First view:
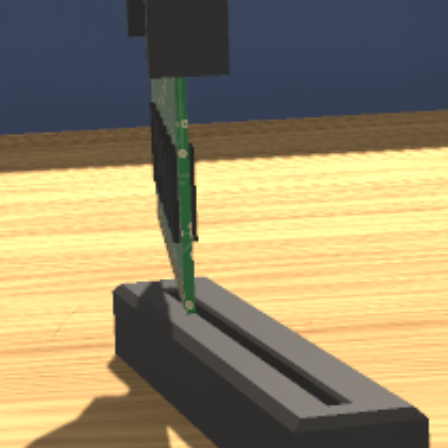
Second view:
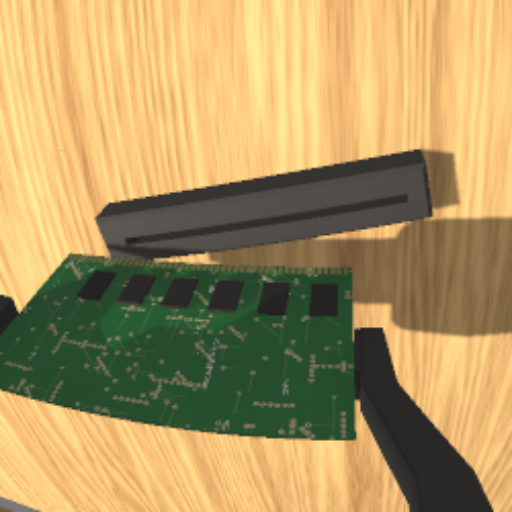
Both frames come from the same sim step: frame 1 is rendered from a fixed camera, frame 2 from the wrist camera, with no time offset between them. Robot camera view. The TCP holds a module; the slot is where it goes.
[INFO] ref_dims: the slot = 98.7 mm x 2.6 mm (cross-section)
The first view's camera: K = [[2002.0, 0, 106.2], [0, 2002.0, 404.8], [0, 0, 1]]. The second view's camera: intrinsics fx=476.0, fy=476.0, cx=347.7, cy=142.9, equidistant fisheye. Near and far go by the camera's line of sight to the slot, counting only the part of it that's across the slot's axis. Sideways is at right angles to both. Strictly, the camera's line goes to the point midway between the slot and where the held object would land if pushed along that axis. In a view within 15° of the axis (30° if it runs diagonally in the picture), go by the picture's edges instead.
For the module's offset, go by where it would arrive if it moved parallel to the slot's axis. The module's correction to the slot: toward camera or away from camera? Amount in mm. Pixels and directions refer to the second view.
Toward camera, 16.6 mm.
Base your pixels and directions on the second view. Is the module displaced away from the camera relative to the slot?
Yes
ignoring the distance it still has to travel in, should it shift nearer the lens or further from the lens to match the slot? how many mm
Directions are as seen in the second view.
nearer the lens, 16.6 mm
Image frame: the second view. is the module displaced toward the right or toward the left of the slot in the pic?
toward the left
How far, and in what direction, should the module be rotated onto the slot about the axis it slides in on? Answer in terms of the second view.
11 degrees counterclockwise
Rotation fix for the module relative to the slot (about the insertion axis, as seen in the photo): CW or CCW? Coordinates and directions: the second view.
CCW
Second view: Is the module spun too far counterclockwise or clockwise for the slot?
Clockwise
